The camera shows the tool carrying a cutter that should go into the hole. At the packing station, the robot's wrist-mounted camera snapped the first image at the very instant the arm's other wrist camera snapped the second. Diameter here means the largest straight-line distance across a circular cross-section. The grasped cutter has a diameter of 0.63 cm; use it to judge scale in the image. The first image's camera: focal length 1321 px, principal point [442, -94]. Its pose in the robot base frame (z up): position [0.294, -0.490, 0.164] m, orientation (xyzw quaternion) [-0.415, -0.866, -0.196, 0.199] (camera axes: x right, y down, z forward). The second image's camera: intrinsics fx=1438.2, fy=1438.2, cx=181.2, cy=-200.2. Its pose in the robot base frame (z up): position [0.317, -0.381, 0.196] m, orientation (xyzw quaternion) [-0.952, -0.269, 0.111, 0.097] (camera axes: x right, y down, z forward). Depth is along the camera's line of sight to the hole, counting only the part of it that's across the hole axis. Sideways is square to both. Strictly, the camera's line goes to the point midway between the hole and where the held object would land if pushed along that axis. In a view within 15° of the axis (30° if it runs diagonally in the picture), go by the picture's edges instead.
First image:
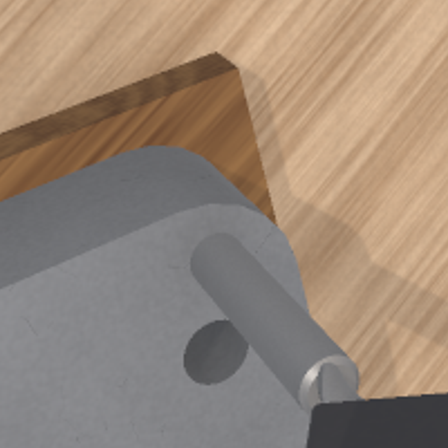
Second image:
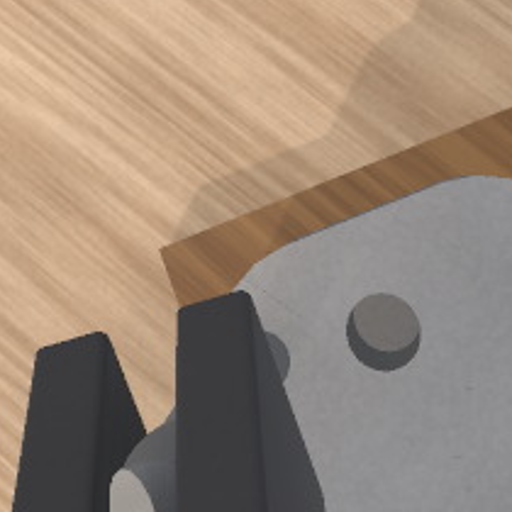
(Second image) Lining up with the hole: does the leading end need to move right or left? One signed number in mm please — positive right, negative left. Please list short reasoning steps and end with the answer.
Leading end at [261, 360], hole at [383, 332]
Gap along the axis ≈ 2.5 mm
Pushed straight in, it lands at [264, 357]
Its miss has a component of 119.8 px left
Scale that way ≈ 9.17 px/mm
Offset = 119.8 / 9.17 = 13.1 mm
Answer: +13.1
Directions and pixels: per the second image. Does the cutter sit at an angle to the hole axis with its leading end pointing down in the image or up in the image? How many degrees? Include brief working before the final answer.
Leading end at [261, 360]
50 mm back along its center line: [187, 455]
If it were straight, that would be at [190, 445]
The difference has a component of 9.7 px down in the image
At about 14.46 px/mm, that's 9.7 / 14.46 = 0.7 mm
Its rear end leans asin(0.7 / 50) = 1° that way, so its leading end points up in the image
Answer: up, 1 degree
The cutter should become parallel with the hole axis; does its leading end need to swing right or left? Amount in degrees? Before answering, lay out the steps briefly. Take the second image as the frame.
Leading end at [261, 360]
50 mm back along its center line: [187, 455]
If it were straight, that would be at [190, 445]
The difference has a component of 3.7 px left
At about 13.22 px/mm, that's 3.7 / 13.22 = 0.3 mm
Its rear end leans asin(0.3 / 50) = 0° that way
Answer: 0 degrees
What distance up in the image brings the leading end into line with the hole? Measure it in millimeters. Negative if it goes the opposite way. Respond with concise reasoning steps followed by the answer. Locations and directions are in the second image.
Leading end at [261, 360], hole at [383, 332]
Gap along the axis ≈ 2.5 mm
Pushed straight in, it lands at [264, 357]
Its miss has a component of 27.6 px down in the image
Scale that way ≈ 9.73 px/mm
Offset = 27.6 / 9.73 = 2.8 mm
Answer: +2.8
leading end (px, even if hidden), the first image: [214, 257]
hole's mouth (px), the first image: [216, 352]
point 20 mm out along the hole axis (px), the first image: [285, 440]
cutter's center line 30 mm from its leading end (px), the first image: [325, 382]
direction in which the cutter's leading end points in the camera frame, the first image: [-0.50, -0.17, 0.85]
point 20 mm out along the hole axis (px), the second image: [378, 354]
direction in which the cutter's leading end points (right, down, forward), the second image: [0.17, 0.23, 0.96]
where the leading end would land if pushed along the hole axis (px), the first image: [206, 248]
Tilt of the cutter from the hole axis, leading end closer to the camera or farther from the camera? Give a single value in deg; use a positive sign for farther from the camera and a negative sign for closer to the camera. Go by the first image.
+1
